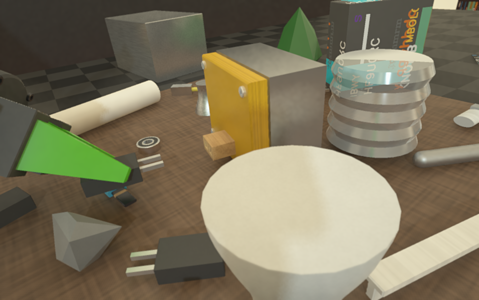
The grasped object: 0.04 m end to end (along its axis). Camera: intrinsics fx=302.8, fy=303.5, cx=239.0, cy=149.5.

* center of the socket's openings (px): [207, 147]
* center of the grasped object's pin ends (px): [161, 160]
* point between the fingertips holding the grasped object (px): [130, 174]
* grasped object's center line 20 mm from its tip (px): [124, 170]
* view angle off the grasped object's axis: 86°
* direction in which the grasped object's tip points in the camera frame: [0.91, -0.26, 0.32]
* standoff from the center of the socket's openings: 28.6 mm
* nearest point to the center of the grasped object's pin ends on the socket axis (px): [161, 160]
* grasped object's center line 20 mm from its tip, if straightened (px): [124, 170]
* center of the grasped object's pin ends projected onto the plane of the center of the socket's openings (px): [210, 146]
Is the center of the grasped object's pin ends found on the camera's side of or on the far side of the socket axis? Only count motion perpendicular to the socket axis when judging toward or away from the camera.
camera's side
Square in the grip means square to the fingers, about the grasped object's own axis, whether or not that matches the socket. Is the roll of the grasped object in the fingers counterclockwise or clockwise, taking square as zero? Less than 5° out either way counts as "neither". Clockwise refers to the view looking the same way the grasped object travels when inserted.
clockwise
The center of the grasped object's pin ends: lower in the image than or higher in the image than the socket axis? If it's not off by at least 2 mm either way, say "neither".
neither
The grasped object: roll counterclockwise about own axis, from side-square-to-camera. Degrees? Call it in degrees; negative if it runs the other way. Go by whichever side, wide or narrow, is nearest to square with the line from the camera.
-30
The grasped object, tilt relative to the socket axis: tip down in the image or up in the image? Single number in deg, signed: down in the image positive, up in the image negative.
0
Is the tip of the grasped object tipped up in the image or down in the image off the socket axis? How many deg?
0°
